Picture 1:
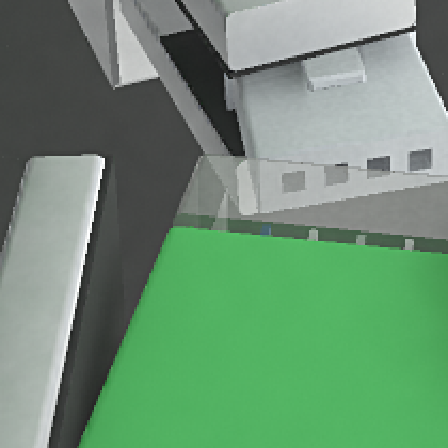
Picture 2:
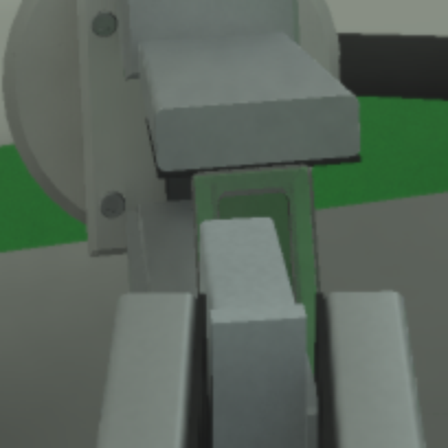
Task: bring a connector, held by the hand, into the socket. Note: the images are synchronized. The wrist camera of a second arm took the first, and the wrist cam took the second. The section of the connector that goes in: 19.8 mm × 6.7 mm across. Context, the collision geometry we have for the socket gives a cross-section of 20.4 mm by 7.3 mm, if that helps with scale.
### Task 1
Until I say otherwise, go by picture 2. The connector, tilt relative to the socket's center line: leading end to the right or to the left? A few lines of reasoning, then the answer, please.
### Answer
Leading end at (236,319)
10 mm back along its center line: (247,380)
If it were straight, that would be at (236,339)
The difference has a component of 11.4 px to the right
At about 11.95 px/mm, that's 11.4 / 11.95 = 1.0 mm
Its tail end leans asin(1.0 / 10) = 6° that way, so its leading end points to the left
Final answer: Left
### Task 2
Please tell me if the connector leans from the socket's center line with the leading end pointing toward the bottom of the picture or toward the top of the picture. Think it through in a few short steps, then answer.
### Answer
Leading end at (236,319)
10 mm back along its center line: (247,380)
If it were straight, that would be at (236,339)
The difference has a component of 42.8 px toward the bottom of the picture
At about 12.63 px/mm, that's 42.8 / 12.63 = 3.4 mm
Its tail end leans asin(3.4 / 10) = 20° that way, so its leading end points toward the top of the picture
Final answer: Up
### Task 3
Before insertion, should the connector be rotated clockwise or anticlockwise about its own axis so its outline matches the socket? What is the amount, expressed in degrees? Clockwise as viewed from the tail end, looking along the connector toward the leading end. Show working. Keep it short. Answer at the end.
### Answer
Across its leading end, its midline runs from (200,322) to (273,317)
Matched to the socket, that would run from (200,323) to (273,315)
So it's rolled about 3° clockwise
Final answer: 3° anticlockwise
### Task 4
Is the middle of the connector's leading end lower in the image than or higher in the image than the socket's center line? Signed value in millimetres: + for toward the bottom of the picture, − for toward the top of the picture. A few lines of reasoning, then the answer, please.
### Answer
Leading end at (236,319), socket at (259,300)
Gap along the axis ≈ 11.4 mm
Pushed straight in, it lands at (237,300)
Its miss has a component of 0.5 px toward the bottom of the picture
Scale that way ≈ 10.54 px/mm
Offset = 0.5 / 10.54 = 0.0 mm
Final answer: 0.0
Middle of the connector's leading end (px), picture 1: (357,170)
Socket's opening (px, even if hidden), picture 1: (340,224)
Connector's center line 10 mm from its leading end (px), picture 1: (336,108)
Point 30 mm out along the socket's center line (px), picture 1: (378,52)
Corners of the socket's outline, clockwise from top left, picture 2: (216,197), (288,191), (303,405), (229,412)
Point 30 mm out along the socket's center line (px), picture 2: (265,359)
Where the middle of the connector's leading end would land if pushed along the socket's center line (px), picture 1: (341,247)
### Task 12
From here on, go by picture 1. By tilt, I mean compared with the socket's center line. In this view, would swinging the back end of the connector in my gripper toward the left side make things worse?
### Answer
Yes
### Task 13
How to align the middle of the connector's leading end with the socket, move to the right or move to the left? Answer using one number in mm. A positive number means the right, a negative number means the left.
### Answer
-0.5
